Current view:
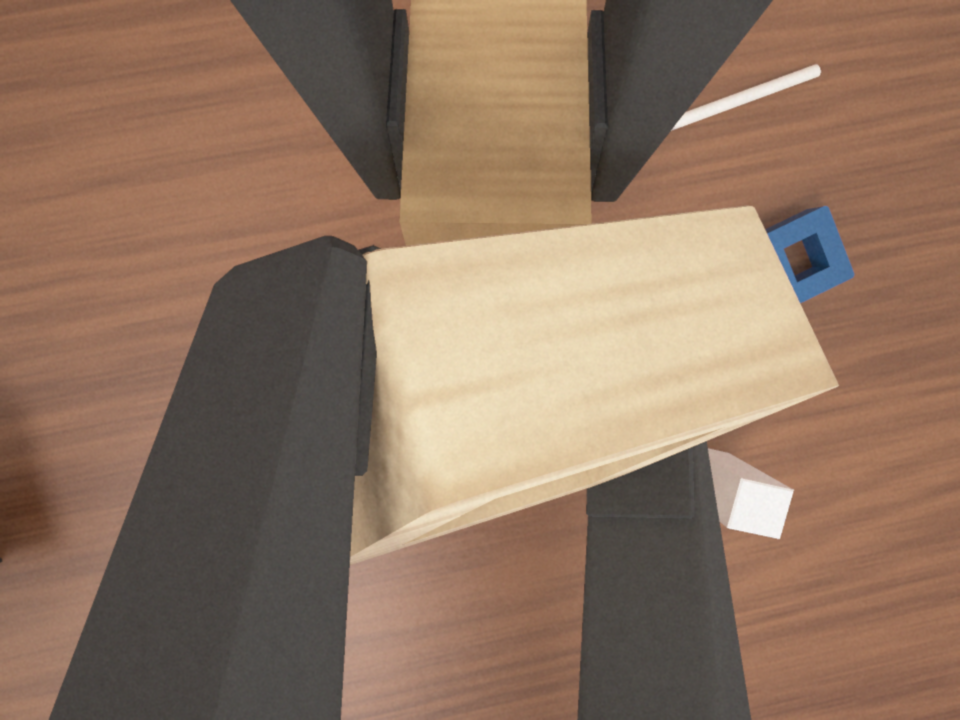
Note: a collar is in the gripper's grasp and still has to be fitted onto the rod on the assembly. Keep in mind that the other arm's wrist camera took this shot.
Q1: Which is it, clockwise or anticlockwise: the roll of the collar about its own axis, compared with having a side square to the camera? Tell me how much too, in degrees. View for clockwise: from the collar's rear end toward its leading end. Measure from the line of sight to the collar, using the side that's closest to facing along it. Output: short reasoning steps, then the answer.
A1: Across its leading end, its midline runs from (305, 356) to (641, 295)
Square to the camera, that would run from (314, 386) to (676, 256)
So it's rolled about 30° clockwise
So: Clockwise, 30°

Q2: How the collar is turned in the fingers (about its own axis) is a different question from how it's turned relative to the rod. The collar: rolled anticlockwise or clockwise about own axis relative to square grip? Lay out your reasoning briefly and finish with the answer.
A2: Across its leading end, its midline runs from (305, 356) to (641, 295)
Square in the fingers, that would run from (358, 306) to (580, 332)
So it's rolled about 30° anticlockwise
So: Anticlockwise

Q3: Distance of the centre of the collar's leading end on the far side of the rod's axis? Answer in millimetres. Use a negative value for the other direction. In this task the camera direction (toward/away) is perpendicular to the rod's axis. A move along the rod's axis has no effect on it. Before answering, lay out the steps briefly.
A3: Leading end at (493, 322), rod at (494, 260)
Gap along the axis ≈ 10.6 mm
Pushed straight on, it lands at (494, 243)
Its miss has a component of 17.6 px nearer to the camera
Scale that way ≈ 3.08 px/mm
Offset = 17.6 / 3.08 = 5.7 mm
So: -5.7

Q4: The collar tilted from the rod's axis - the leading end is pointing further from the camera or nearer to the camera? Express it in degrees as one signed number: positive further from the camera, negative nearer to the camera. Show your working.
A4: If it were straight, the collar would be seen about 72° from end-on
It's seen about 73° from end-on
Its rear end leans 73 - 72 = 1° further from the camera, so its leading end points nearer to the camera
So: -1

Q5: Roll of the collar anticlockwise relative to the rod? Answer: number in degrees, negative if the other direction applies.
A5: -24

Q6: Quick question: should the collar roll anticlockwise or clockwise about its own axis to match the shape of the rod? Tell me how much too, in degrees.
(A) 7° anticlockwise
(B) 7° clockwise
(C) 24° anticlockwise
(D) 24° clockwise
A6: C

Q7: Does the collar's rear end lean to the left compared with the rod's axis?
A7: No

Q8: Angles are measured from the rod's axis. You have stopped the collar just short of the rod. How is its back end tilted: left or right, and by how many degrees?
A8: Right, 20°

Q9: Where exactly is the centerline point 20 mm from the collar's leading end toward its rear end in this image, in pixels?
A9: (549, 478)

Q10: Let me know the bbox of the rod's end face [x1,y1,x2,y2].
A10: [399, 222, 591, 291]

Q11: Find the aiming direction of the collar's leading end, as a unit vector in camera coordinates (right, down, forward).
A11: [-0.32, -0.92, 0.24]

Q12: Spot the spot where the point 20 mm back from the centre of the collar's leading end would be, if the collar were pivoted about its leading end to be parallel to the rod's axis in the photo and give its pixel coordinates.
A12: (491, 487)
